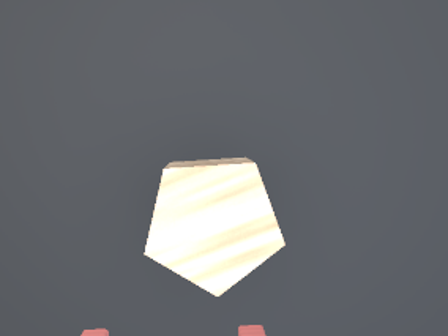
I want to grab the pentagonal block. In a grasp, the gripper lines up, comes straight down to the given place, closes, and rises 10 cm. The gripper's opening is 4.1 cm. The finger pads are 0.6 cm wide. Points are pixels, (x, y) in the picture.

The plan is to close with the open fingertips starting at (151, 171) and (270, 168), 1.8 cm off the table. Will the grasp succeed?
Yes.
